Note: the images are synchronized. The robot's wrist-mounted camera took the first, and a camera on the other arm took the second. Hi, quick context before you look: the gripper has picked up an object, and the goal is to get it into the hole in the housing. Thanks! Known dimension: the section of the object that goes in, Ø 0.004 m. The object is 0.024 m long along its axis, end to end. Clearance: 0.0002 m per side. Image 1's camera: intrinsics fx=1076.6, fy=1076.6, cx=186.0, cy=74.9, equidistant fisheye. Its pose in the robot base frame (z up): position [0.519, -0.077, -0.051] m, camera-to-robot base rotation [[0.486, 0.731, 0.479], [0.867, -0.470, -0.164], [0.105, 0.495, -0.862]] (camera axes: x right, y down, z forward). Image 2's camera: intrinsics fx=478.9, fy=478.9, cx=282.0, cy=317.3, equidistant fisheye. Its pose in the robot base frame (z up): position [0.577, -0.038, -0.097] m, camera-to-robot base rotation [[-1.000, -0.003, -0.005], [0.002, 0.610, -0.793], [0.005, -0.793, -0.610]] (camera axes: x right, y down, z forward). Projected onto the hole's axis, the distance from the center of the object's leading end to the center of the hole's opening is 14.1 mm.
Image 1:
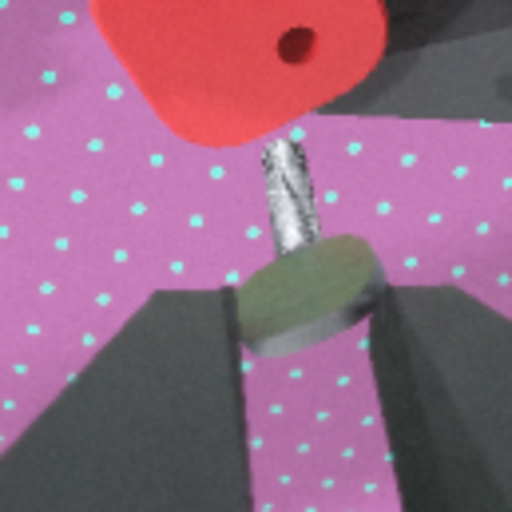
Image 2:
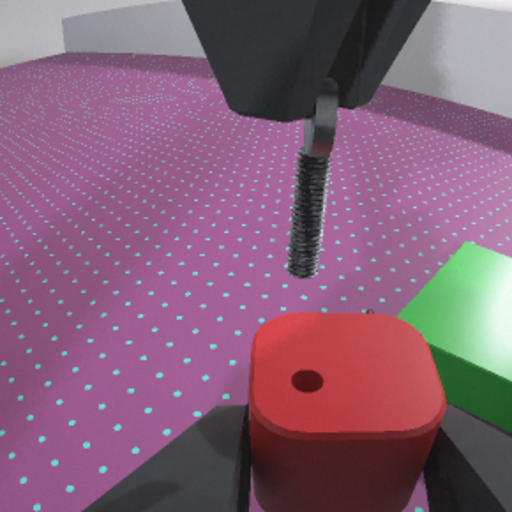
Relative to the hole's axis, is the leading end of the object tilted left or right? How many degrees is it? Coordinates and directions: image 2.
3.5° left
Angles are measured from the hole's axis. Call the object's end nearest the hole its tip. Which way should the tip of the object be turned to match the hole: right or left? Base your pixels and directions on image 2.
Right
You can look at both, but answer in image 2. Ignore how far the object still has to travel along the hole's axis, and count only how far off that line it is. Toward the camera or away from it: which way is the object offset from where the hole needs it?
Away
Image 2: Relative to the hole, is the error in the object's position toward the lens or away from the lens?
Away from the lens
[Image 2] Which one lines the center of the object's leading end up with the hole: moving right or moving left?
Right
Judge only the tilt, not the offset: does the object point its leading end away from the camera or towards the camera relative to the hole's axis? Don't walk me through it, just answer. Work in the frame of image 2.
Towards
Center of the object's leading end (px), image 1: [283, 156]
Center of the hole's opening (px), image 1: [298, 46]
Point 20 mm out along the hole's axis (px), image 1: [343, 158]
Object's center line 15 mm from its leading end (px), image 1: [301, 258]
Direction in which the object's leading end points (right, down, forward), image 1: [-0.01, -0.47, 0.88]
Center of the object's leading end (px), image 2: [301, 272]
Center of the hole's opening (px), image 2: [307, 380]
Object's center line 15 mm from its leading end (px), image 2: [314, 155]
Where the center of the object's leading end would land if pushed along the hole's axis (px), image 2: [298, 355]
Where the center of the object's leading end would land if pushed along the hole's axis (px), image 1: [258, 78]
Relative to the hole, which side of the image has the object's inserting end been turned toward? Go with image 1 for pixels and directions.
Right
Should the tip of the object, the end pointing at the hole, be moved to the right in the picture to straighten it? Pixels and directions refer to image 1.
No
